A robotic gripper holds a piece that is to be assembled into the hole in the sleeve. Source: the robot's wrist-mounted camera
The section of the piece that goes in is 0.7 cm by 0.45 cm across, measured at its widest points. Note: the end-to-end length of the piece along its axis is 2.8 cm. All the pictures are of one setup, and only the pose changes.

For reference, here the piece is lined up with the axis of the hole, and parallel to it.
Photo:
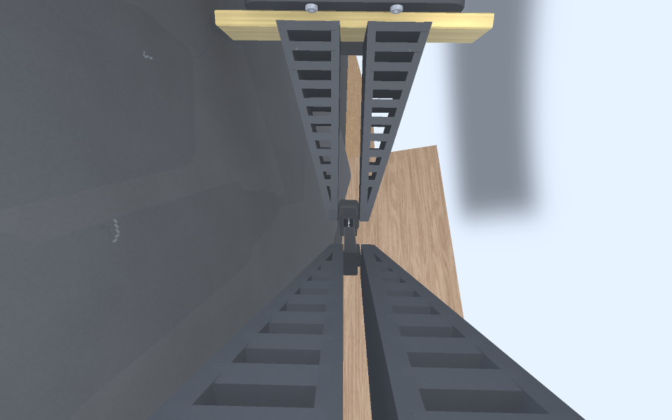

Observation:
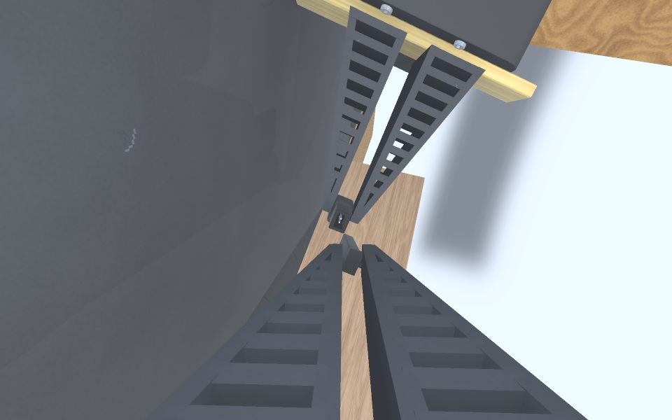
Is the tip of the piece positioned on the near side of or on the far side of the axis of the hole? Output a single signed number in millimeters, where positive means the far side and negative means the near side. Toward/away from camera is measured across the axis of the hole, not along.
5

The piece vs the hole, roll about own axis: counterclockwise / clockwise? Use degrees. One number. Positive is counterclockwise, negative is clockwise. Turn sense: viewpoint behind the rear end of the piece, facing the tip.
-1

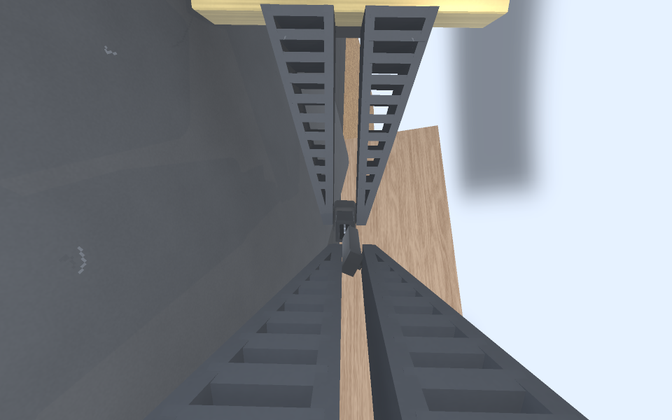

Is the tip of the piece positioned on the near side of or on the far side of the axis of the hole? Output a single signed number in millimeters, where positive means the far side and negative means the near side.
0

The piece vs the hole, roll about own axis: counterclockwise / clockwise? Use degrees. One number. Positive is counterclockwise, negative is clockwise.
-23

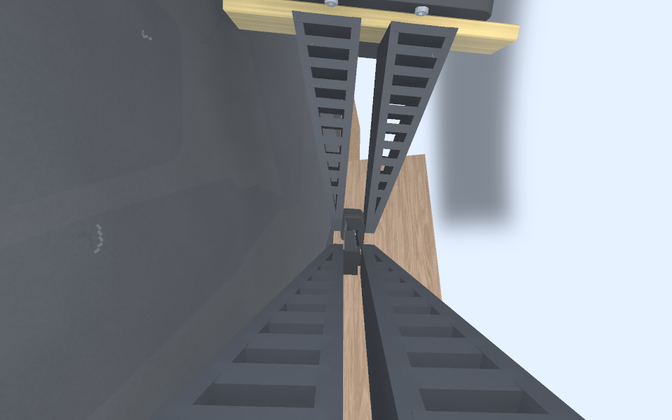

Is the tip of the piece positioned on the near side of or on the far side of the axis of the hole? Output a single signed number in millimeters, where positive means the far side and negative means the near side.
-1

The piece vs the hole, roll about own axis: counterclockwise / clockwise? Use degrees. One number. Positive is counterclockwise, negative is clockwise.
4

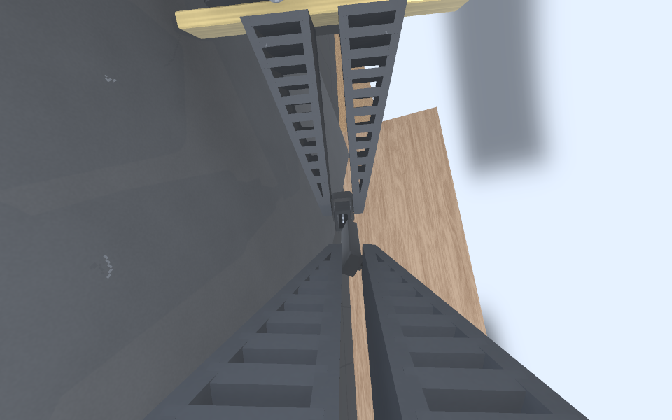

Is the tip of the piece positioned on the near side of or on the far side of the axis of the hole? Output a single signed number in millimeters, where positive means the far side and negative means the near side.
-2

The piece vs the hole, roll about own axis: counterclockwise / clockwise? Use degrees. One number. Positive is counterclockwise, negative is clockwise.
-30

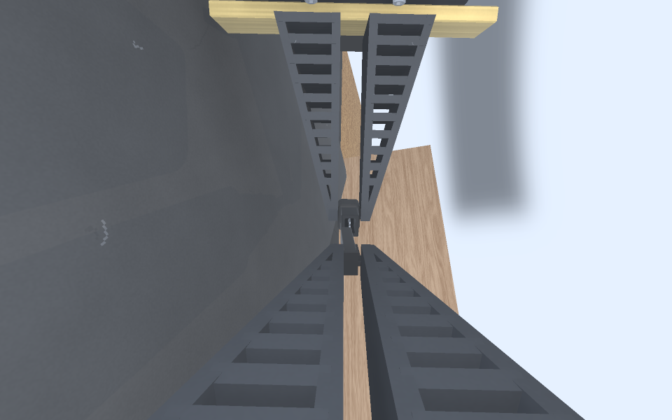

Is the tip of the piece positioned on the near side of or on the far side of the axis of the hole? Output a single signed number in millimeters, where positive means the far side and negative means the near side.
1

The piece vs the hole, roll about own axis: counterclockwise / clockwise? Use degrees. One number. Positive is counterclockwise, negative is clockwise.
0

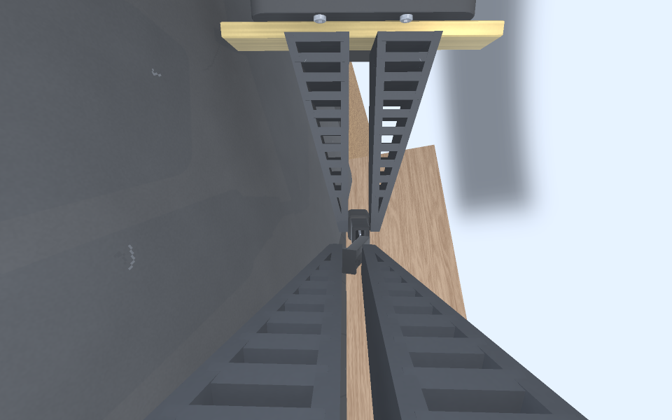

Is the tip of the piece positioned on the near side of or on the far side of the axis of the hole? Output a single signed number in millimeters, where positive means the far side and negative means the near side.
0

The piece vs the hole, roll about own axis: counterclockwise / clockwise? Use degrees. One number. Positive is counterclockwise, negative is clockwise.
-1

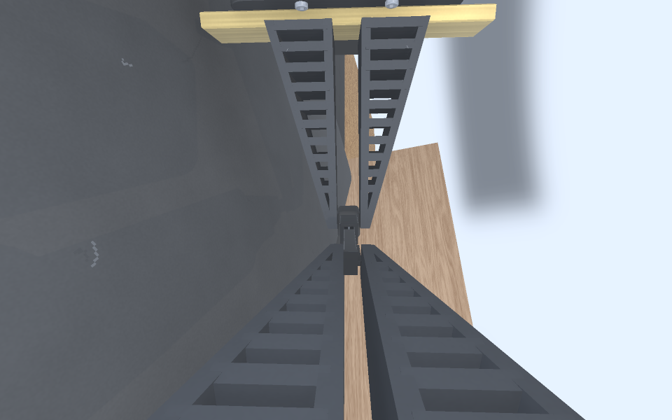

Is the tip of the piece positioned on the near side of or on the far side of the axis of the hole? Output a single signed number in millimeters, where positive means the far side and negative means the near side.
0

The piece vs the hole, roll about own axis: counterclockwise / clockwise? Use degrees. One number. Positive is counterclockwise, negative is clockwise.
-2
